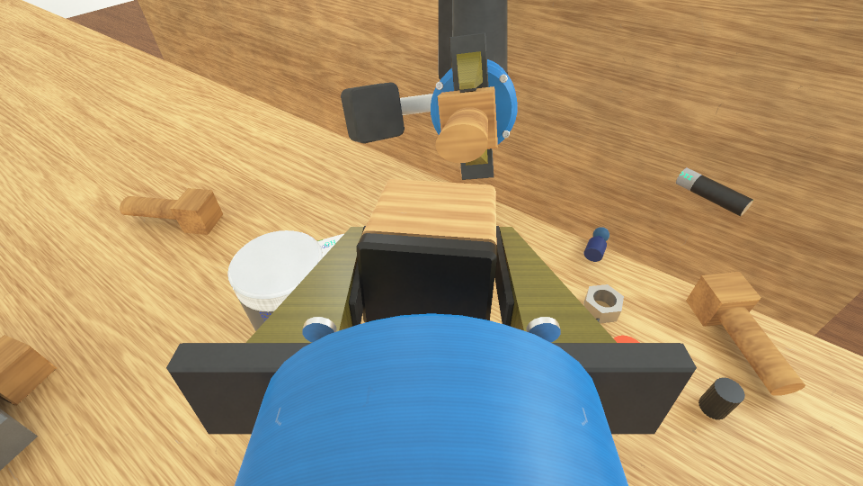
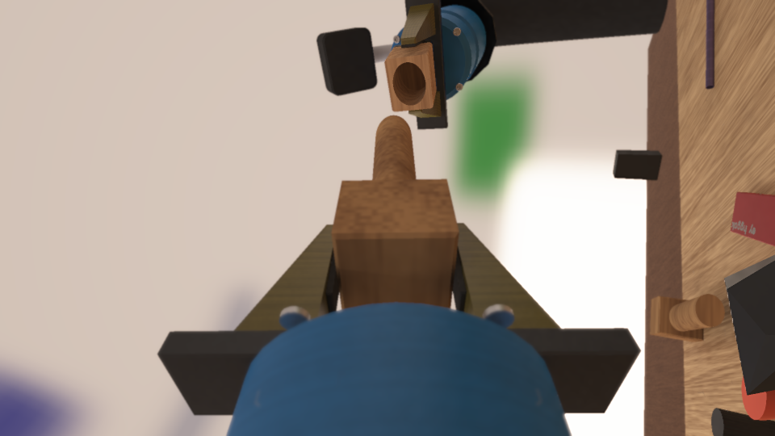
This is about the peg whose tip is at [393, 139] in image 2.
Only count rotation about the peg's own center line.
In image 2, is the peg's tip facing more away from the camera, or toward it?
away

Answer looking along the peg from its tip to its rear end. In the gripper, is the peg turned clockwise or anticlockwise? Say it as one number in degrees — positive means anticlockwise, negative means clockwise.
0
